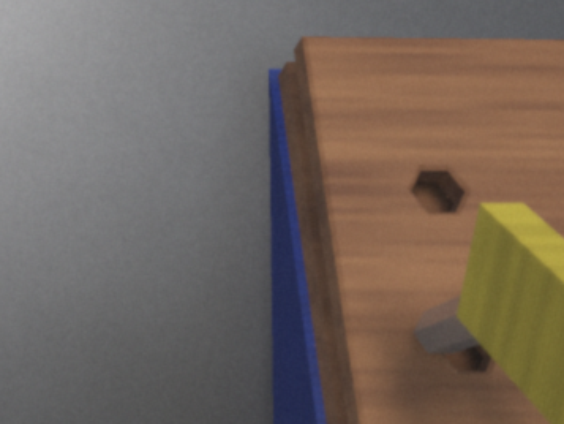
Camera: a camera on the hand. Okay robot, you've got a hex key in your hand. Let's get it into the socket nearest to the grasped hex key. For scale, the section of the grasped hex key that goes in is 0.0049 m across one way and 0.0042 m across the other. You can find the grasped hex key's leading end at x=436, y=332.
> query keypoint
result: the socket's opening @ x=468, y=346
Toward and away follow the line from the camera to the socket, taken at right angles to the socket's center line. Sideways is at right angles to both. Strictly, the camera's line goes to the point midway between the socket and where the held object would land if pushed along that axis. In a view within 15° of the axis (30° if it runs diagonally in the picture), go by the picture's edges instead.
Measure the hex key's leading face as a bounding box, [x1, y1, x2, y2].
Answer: [413, 311, 460, 354]

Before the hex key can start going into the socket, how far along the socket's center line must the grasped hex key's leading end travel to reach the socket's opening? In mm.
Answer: 0.5 mm

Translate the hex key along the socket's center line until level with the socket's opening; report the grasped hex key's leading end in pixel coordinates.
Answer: x=434, y=334

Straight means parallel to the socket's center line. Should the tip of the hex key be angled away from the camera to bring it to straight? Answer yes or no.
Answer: no

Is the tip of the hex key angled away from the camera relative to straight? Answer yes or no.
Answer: yes

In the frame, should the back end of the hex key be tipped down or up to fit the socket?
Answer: up

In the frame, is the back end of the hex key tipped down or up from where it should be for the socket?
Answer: down

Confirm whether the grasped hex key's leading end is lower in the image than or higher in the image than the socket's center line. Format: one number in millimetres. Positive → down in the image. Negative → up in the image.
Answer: -2.8

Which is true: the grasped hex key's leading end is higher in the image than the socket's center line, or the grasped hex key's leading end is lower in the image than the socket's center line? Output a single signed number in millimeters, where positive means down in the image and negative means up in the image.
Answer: -2.8

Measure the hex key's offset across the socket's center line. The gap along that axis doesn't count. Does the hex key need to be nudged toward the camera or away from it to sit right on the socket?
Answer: Away from it
